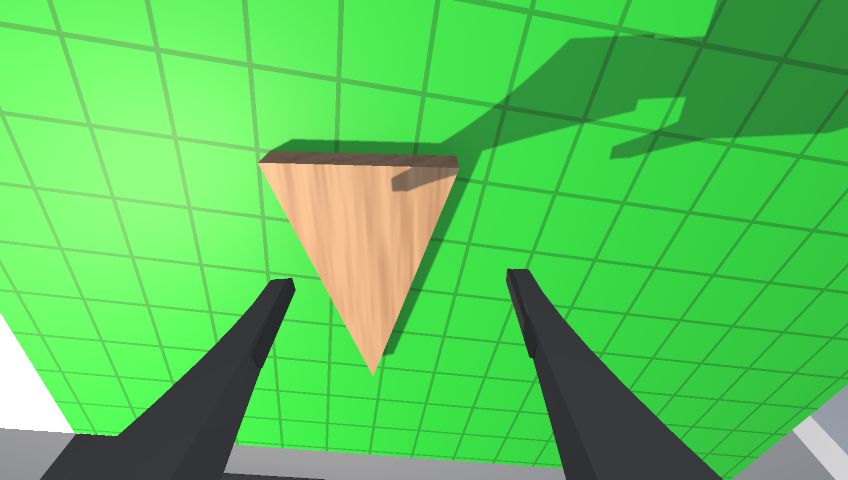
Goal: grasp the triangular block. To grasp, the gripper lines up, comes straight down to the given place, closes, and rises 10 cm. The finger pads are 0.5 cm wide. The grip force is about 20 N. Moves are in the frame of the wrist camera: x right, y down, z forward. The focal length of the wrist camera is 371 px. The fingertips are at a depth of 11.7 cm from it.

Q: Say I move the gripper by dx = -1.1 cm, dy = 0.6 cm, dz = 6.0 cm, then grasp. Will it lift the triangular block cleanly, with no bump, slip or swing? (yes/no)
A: yes

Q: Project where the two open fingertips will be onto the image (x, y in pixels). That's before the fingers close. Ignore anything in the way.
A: [315, 281] and [455, 275]

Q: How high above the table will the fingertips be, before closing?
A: 0.8 cm

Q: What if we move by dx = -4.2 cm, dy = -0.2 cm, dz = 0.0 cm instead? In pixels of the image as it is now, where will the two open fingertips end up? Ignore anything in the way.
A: [162, 276] and [373, 268]

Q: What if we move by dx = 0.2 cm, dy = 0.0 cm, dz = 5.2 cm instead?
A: [339, 270] and [486, 263]

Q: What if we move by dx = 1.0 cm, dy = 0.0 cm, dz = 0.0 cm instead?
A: [325, 282] and [537, 273]

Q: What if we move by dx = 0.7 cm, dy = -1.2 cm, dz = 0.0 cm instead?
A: [315, 247] and [527, 238]

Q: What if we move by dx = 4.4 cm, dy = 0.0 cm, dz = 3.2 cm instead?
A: [431, 273] and [598, 266]

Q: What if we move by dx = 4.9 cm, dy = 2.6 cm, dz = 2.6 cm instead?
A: [443, 341] and [618, 335]

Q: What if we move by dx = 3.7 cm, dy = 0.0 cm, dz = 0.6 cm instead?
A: [410, 281] and [612, 272]
